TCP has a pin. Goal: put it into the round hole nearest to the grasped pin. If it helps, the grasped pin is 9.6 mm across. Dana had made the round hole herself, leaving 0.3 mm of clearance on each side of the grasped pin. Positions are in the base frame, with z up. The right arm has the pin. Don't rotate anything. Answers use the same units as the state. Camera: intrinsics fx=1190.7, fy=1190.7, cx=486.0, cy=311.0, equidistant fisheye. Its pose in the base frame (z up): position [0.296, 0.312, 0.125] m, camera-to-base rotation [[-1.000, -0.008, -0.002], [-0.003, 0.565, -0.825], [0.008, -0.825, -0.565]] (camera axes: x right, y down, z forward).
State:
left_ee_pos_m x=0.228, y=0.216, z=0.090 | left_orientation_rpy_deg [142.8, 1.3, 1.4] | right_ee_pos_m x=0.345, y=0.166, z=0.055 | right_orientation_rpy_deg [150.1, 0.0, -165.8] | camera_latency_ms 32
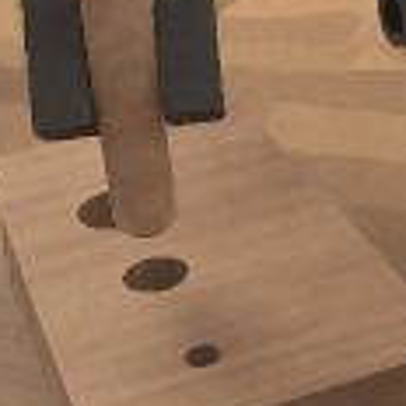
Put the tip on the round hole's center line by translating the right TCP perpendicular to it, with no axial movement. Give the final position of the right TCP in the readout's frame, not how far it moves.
x=0.345, y=0.166, z=0.055
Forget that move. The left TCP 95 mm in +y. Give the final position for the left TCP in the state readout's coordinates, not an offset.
x=0.228, y=0.311, z=0.090
